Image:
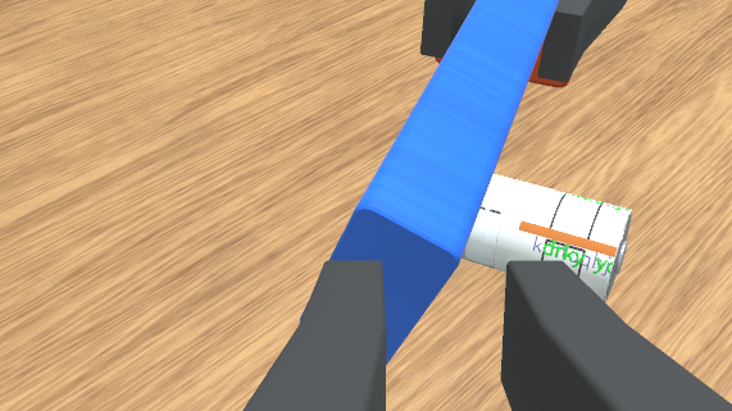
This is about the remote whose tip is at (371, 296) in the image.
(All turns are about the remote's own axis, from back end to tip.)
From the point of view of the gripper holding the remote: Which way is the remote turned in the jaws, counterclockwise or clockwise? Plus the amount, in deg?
Counterclockwise, 19°
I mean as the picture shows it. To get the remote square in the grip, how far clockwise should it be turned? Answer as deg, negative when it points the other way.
-19
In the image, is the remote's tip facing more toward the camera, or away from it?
Toward
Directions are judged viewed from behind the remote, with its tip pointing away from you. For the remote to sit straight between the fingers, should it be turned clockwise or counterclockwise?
Clockwise
